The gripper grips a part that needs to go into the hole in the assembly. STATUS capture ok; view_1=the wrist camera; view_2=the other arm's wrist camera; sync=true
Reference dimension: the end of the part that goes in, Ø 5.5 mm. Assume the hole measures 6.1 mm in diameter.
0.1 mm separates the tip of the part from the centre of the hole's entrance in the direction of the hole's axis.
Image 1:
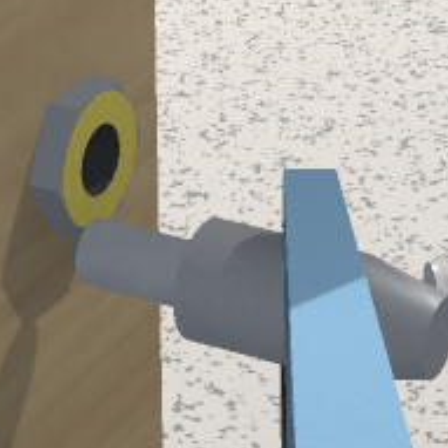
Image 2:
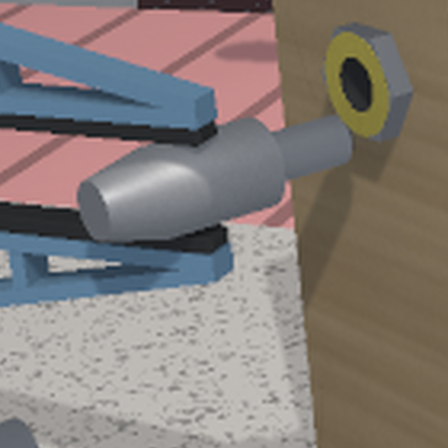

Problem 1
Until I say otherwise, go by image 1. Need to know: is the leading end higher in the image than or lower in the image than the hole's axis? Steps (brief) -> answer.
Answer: Leading end at [84, 249], hole at [100, 159]
Gap along the axis ≈ 0.1 mm
Pushed straight in, it lands at [82, 248]
Its miss has a component of 90.5 px toward the bottom of the picture
Scale that way ≈ 12.35 px/mm
Offset = 90.5 / 12.35 = 7.3 mm
=> lower
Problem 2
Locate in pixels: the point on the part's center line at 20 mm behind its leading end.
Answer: [306, 304]
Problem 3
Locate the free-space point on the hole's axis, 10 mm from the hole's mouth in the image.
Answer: [209, 184]
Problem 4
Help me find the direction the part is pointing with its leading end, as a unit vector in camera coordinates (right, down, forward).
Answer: [-0.89, -0.20, 0.42]
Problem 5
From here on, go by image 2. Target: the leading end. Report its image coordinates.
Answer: [343, 137]
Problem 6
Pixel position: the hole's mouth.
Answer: [356, 84]
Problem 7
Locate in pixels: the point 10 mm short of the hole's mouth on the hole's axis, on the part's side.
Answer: [279, 106]
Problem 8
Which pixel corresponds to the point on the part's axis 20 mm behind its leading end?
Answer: [186, 183]
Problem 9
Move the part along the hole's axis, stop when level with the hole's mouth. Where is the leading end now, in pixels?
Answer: [344, 137]
